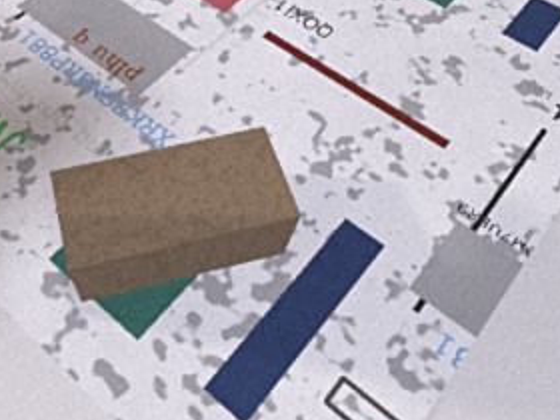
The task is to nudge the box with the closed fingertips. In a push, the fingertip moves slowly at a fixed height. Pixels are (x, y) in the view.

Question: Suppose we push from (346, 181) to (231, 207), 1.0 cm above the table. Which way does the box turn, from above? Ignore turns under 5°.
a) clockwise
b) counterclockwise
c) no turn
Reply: c
